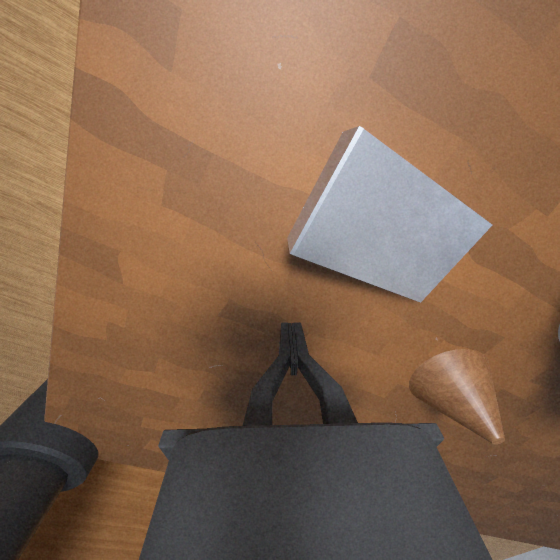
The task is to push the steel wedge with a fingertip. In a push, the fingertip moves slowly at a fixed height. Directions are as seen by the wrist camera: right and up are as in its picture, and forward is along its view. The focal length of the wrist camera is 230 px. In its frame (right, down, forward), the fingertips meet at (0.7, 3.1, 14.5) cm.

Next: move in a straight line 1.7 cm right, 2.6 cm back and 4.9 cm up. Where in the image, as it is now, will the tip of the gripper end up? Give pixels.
(326, 245)

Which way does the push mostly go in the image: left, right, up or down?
up

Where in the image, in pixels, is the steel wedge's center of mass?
(374, 224)

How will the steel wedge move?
It slides, and turns clockwise by about 10° (seen from above).
